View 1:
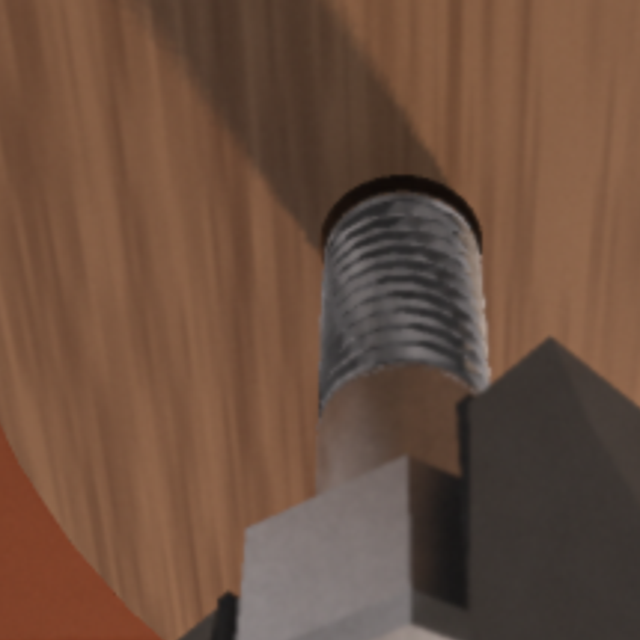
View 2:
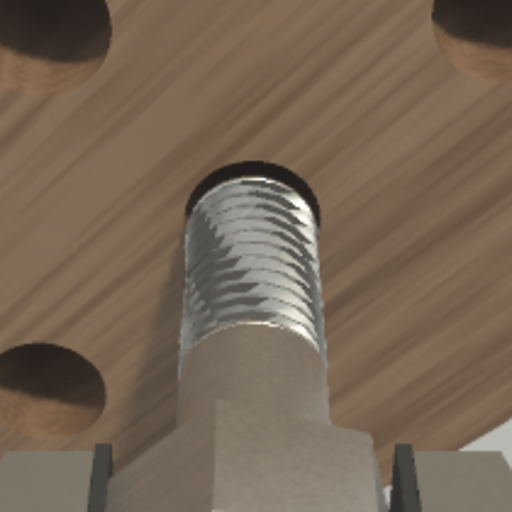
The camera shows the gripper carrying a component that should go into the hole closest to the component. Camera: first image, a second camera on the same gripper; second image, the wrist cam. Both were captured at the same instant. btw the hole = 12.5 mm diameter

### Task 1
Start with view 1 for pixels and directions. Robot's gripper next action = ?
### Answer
It's lined up and straight, so slide it straight in.

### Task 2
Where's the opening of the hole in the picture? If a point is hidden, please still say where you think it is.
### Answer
[401, 245]

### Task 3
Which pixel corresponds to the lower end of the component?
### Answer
[401, 255]

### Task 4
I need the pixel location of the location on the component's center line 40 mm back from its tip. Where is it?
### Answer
[409, 632]

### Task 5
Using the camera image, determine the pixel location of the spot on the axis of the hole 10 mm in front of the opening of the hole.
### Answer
[402, 322]

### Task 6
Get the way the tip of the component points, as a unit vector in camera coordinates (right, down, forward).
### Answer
[0.00, -0.67, 0.74]

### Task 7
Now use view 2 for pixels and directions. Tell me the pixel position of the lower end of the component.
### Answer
[251, 230]

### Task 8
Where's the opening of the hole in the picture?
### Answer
[252, 221]

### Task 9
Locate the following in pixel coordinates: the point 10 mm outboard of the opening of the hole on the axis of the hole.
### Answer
[253, 284]

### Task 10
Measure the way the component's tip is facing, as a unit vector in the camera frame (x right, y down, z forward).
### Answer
[0.00, -0.68, 0.74]

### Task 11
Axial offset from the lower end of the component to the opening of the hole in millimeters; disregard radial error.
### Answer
1.4 mm

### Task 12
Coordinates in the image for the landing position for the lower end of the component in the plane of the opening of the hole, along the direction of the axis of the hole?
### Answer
[251, 222]

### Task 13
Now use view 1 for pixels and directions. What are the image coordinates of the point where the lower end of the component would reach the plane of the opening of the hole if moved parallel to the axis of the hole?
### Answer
[401, 244]
